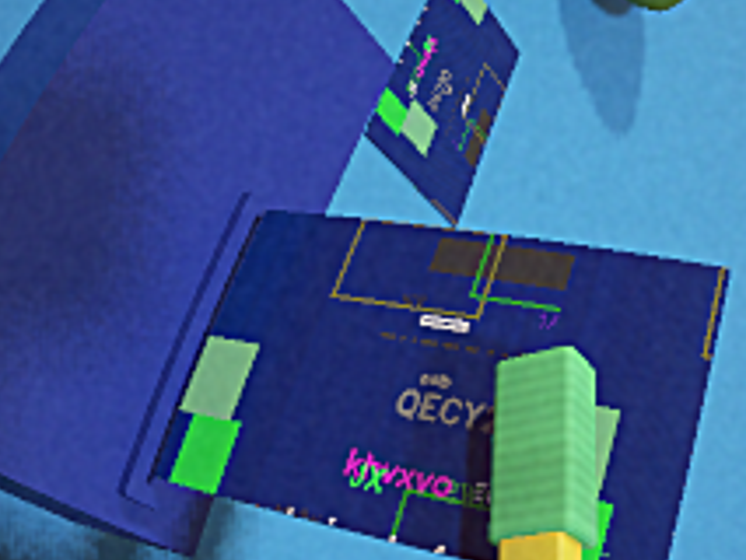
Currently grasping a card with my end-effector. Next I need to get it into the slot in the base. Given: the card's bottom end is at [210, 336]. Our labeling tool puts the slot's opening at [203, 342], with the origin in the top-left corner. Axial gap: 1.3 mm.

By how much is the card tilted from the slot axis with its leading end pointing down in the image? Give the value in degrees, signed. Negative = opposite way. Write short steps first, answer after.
Leading end at [210, 336]
50 mm back along its center line: [467, 381]
If it were straight, that would be at [428, 333]
The difference has a component of 50.7 px down in the image
At about 6.79 px/mm, that's 50.7 / 6.79 = 7.5 mm
Its tail end leans asin(7.5 / 50) = 9° that way, so its leading end points up in the image
=> -9
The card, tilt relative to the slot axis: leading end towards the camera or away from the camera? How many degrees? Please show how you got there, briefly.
If it were straight, the card would be seen about 37° from end-on
It's seen about 53° from end-on
Its tail end leans 53 - 37 = 16° away from the camera, so its leading end points towards the camera
=> towards, 16 degrees
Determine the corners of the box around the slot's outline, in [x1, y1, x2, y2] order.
[147, 218, 259, 480]
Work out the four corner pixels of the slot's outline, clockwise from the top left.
[255, 218], [259, 222], [153, 480], [147, 477]
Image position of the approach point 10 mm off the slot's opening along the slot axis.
[237, 341]
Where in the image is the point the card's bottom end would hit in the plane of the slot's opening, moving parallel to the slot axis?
[206, 336]
